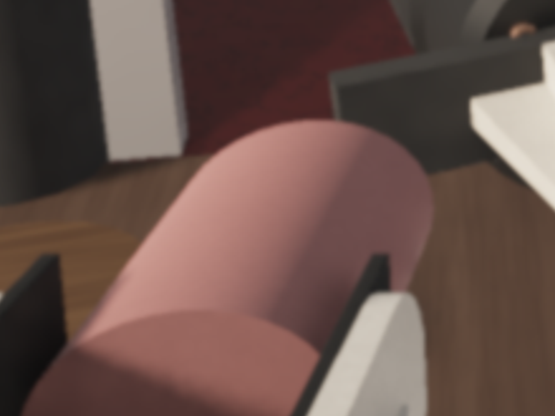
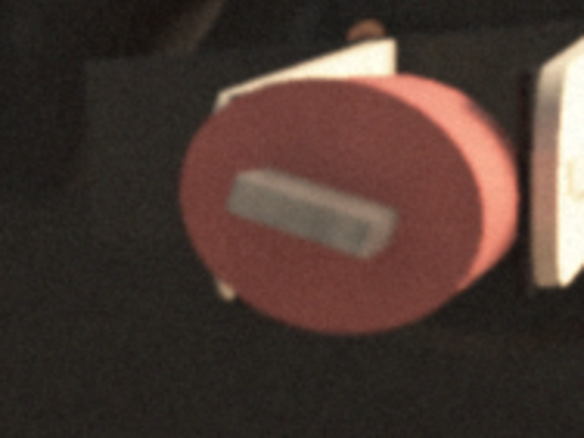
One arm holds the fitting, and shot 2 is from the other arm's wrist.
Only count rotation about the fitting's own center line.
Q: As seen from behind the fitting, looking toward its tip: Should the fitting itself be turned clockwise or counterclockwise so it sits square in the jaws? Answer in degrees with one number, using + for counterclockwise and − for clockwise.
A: -21

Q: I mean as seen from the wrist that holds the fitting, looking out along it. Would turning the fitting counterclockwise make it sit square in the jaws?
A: no

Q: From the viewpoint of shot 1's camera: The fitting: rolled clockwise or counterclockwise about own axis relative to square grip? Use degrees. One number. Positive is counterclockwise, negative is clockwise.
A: 21

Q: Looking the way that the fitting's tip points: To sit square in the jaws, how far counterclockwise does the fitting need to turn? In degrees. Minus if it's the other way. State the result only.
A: -21
